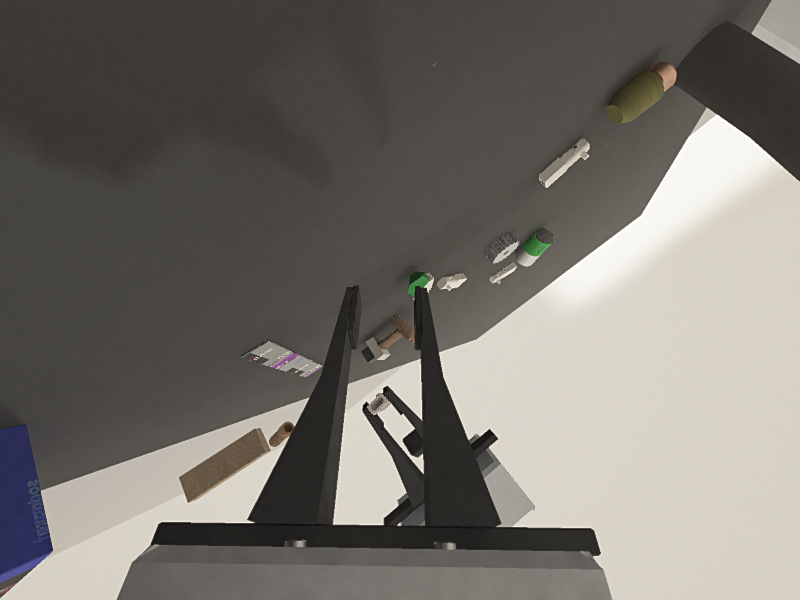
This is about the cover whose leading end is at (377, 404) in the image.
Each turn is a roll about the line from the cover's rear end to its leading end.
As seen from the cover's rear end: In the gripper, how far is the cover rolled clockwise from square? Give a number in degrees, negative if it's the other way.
+5.3
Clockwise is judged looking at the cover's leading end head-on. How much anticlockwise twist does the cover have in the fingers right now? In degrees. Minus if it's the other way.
+5.3
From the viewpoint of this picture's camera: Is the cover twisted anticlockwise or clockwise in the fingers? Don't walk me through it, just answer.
anticlockwise
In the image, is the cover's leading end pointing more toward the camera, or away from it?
toward
